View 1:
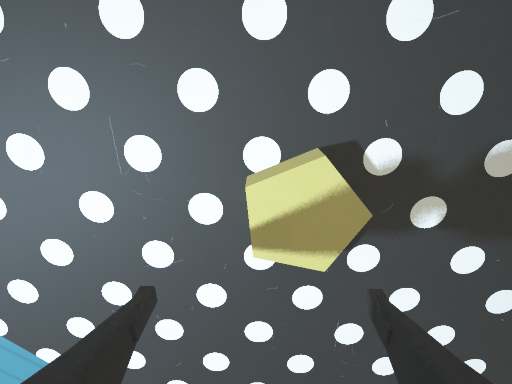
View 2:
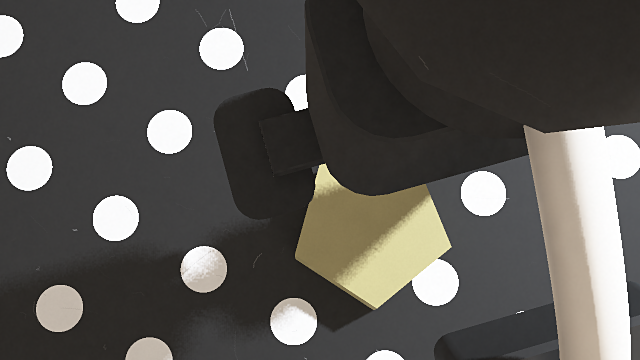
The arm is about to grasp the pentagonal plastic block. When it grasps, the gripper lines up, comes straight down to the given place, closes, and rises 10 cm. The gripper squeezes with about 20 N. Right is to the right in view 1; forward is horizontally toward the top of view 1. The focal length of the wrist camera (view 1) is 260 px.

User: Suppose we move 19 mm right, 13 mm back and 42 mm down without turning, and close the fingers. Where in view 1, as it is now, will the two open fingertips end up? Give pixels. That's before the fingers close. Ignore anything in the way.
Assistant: (222, 258) and (368, 259)

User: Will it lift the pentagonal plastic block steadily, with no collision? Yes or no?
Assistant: No

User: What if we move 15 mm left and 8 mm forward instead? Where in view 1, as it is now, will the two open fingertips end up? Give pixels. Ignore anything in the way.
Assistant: (115, 276) and (328, 279)

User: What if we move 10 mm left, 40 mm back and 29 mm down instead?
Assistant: (168, 313) and (315, 315)

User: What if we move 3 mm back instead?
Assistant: (157, 299) and (363, 301)
